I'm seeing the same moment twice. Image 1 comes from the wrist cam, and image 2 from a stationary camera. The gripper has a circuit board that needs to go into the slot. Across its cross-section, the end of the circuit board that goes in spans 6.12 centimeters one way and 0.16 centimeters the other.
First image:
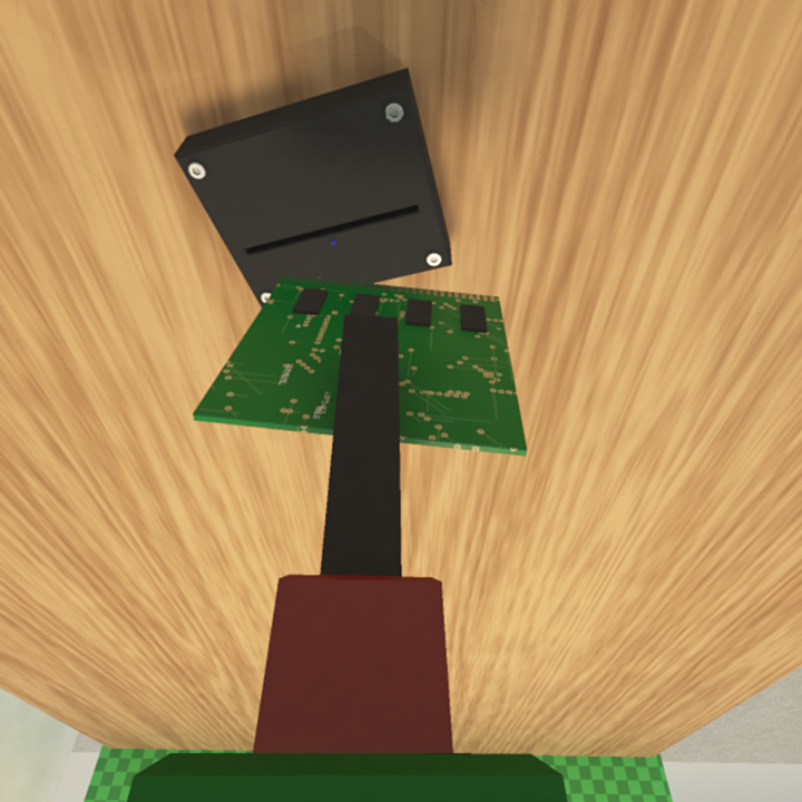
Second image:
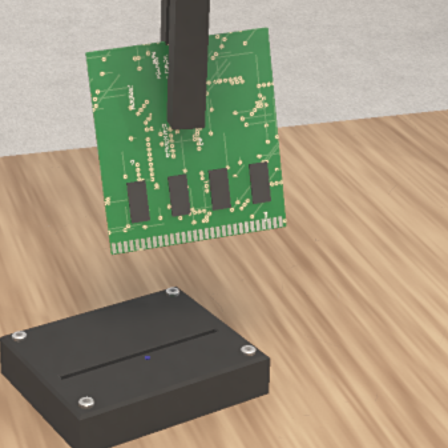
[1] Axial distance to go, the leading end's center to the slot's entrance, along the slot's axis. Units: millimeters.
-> 38.0 mm
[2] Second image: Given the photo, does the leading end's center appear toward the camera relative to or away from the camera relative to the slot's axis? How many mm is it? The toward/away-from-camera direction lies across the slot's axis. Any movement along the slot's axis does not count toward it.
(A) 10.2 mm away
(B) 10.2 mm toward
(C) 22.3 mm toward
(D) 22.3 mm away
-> A
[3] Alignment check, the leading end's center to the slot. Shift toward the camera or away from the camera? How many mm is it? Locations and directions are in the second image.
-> Toward, 10.2 mm
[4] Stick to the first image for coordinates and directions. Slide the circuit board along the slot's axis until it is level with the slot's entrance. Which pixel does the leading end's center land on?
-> (394, 219)
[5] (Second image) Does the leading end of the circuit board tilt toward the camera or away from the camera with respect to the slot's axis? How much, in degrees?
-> Toward, 11°
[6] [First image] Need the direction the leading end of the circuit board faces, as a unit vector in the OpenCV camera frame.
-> [0.07, -0.56, 0.82]
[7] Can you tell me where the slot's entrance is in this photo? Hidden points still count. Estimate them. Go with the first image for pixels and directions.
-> (329, 231)
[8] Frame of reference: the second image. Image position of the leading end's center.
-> (199, 240)
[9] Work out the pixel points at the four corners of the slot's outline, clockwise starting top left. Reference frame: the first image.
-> (245, 249), (415, 205), (417, 212), (248, 254)
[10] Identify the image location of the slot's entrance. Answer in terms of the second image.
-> (140, 352)
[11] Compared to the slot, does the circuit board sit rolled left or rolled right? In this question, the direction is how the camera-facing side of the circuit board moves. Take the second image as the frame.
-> Left
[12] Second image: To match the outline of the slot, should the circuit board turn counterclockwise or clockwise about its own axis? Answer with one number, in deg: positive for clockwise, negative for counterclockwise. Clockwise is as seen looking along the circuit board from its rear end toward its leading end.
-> -20
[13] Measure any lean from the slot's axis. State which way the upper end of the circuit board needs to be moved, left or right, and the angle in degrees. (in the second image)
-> Right, 7 degrees
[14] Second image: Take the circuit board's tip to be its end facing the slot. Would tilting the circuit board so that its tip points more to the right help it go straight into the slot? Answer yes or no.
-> no
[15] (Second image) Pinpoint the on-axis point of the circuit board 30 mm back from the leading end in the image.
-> (189, 153)
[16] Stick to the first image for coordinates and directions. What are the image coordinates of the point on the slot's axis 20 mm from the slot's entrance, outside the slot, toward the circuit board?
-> (322, 264)
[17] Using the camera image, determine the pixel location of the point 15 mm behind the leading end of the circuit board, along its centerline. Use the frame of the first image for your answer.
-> (386, 310)
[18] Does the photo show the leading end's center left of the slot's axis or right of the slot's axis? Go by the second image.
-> Right
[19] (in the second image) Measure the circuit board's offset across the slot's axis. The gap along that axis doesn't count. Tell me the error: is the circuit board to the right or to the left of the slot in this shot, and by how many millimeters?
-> To the right, 19.9 millimeters
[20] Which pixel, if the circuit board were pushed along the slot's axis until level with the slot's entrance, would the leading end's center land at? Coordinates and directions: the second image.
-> (198, 337)
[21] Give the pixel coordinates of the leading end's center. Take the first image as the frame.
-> (391, 287)
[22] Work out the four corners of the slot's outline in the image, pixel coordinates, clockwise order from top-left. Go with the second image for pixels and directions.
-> (60, 375), (213, 328), (216, 331), (63, 378)
